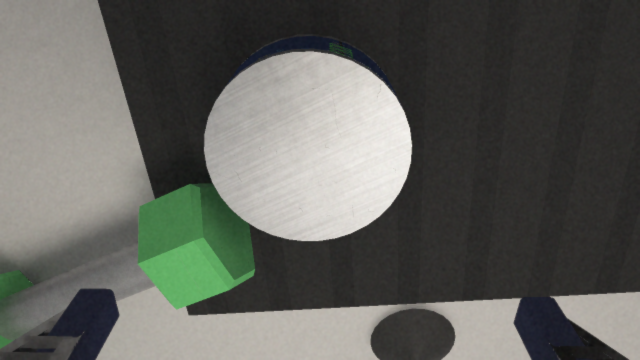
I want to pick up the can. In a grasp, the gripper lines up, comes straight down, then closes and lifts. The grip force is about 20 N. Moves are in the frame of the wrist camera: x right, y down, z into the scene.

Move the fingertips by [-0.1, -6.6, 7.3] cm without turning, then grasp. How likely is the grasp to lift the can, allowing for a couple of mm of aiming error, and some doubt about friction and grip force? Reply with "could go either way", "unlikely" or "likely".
could go either way

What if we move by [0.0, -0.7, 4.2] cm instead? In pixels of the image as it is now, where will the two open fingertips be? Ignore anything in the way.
[171, 247] and [462, 253]

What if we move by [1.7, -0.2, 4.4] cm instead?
[223, 264] and [510, 269]

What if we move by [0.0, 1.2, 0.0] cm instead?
[118, 348] and [515, 355]

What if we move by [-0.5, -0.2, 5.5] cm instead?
[171, 256] and [438, 261]

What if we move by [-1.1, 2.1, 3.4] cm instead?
[131, 338] and [438, 343]
